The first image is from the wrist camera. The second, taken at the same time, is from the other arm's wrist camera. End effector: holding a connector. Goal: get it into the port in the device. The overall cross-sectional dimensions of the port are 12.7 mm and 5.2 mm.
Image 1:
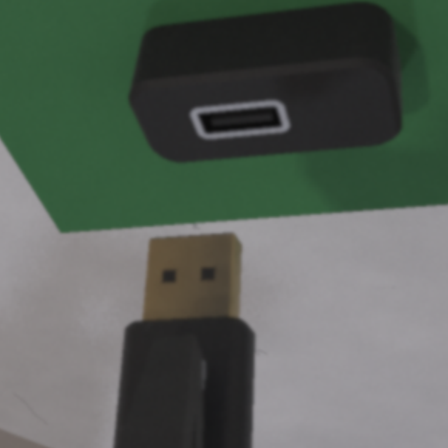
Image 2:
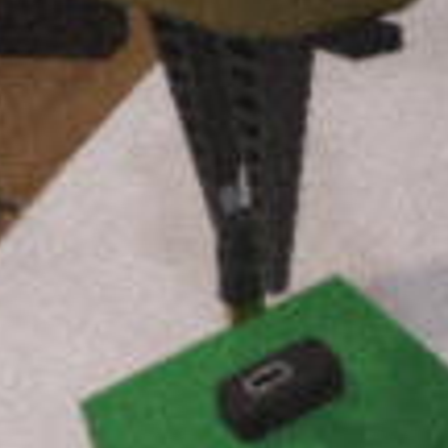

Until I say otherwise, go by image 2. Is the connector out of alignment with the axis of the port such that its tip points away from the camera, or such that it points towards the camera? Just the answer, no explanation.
away

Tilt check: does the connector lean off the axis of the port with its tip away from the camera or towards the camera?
away

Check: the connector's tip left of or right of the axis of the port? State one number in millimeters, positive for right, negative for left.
-4.4

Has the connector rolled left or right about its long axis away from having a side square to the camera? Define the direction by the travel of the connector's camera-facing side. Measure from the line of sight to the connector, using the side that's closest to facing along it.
right

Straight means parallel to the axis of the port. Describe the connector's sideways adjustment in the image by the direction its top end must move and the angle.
Left, 6°

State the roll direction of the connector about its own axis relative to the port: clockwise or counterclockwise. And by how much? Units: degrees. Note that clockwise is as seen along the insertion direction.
0 deg

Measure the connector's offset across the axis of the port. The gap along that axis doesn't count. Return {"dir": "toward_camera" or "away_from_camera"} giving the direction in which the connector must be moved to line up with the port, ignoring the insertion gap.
{"dir": "toward_camera"}

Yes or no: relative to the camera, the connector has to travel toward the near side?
Yes

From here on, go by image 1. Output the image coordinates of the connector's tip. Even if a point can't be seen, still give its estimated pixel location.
x=196, y=240

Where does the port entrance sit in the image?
x=240, y=119

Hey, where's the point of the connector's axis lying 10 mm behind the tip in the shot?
x=191, y=312

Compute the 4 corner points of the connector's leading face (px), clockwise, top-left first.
x=148, y=237, x=234, y=231, x=243, y=243, x=159, y=249

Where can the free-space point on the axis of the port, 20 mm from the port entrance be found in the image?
x=227, y=226

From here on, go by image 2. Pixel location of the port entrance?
x=267, y=377

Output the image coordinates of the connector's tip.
x=245, y=316

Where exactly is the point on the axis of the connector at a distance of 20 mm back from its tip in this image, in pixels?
x=245, y=273

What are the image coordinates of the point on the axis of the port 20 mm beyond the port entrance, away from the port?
x=261, y=330

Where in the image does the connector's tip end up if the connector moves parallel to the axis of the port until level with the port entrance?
x=253, y=375

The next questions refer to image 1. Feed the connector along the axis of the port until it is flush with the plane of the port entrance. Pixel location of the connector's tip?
x=215, y=106

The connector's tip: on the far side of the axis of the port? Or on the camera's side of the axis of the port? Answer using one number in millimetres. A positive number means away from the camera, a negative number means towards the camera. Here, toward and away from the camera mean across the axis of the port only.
-2.4

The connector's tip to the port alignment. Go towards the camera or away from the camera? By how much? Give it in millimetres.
2.4 mm away
